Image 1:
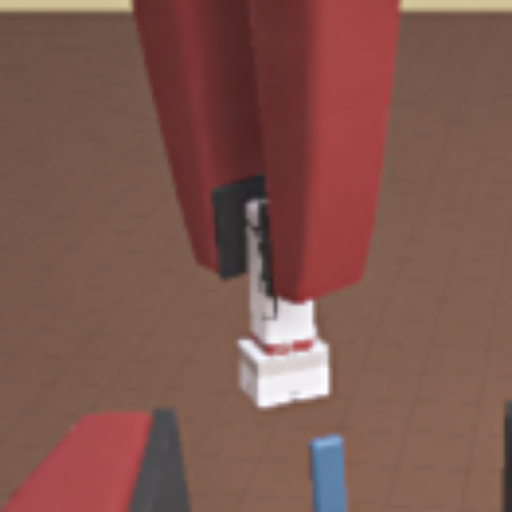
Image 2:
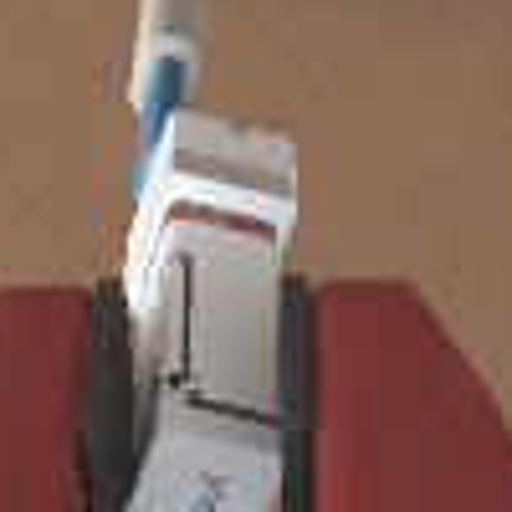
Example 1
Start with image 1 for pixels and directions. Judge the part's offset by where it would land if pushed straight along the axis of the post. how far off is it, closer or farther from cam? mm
farther, 1.1 mm
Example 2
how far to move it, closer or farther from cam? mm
closer, 1.1 mm
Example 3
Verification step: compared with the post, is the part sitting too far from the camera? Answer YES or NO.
YES
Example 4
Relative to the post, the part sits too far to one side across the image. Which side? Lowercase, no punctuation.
left
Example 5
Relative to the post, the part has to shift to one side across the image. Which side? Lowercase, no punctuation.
right
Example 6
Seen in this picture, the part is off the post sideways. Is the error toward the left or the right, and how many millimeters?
Toward the left, 7.0 mm
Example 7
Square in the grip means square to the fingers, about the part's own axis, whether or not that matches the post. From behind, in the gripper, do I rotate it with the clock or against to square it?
against
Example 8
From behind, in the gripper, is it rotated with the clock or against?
with
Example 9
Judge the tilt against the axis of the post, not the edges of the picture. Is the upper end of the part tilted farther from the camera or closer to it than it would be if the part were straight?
farther
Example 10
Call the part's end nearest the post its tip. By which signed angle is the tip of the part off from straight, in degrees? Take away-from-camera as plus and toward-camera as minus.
-2°
